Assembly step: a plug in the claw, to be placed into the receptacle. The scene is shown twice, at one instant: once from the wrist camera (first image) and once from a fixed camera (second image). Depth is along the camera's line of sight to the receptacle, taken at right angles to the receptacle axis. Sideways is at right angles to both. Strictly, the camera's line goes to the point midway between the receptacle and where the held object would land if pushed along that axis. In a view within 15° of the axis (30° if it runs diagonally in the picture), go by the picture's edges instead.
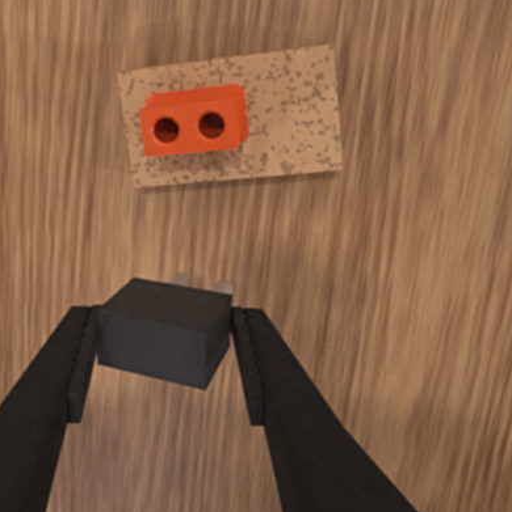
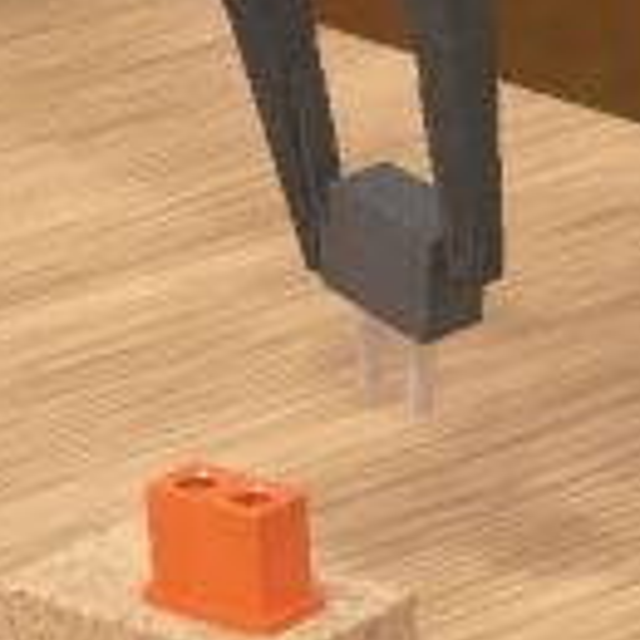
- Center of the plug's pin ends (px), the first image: (202, 283)
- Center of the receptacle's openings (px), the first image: (188, 128)
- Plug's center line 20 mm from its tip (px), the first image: (176, 315)
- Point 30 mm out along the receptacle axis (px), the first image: (168, 152)
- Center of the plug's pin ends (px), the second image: (395, 393)
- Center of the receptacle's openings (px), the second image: (225, 488)
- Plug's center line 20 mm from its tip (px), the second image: (402, 288)
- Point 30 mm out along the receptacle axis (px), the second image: (212, 312)
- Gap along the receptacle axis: 2.7 mm
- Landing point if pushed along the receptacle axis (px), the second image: (396, 409)
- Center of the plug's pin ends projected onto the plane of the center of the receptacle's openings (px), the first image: (203, 279)
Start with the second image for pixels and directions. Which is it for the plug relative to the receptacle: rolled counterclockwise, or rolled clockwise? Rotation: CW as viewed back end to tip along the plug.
Clockwise
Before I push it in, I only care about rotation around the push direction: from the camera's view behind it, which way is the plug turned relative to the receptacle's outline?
Clockwise
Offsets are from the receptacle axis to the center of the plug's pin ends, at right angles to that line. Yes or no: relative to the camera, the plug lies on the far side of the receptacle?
Yes
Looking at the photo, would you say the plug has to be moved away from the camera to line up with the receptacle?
No
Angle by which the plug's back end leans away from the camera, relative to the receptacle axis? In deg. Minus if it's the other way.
-10
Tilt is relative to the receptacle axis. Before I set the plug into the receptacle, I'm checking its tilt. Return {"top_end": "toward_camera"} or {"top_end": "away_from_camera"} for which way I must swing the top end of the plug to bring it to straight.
{"top_end": "away_from_camera"}
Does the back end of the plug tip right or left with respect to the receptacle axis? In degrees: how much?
6° right
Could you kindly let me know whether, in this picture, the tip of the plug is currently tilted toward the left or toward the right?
The tip is tilted toward the left.
